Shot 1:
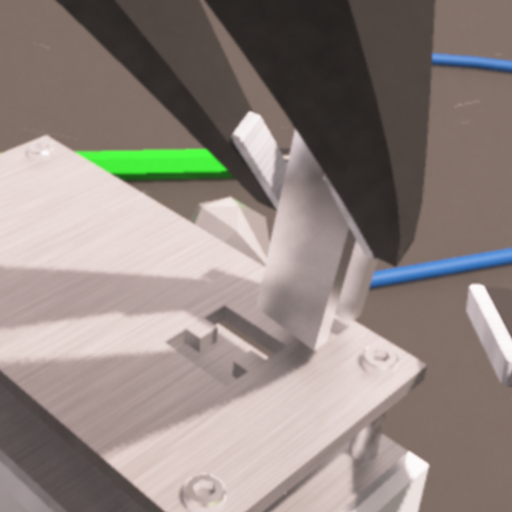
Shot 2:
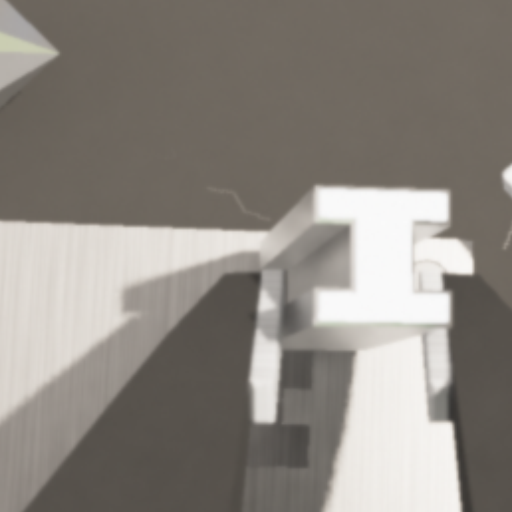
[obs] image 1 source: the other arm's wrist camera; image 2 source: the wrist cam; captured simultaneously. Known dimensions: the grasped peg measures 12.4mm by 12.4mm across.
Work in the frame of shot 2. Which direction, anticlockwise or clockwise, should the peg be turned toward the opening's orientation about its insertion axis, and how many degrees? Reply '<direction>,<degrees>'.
clockwise,1.8
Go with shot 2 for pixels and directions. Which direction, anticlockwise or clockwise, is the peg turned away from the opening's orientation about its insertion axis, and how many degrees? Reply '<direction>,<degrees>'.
anticlockwise,1.8
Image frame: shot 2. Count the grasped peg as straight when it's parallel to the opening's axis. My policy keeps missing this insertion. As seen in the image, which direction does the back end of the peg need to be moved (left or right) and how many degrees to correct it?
Left, 7.4 degrees
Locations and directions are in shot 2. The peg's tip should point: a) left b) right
b
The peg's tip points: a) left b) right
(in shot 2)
a
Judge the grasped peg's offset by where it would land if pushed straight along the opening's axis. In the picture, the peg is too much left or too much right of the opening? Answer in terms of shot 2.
Too much right
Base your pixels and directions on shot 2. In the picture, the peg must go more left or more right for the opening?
More left
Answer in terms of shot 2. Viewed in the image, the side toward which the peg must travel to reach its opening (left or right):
Left
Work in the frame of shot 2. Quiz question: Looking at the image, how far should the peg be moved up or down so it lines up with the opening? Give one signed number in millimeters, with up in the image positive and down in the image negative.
-12 mm
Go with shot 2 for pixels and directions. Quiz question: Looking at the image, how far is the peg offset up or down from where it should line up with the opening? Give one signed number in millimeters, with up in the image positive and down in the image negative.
+12 mm
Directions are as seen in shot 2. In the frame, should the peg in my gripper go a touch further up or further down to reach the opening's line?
down
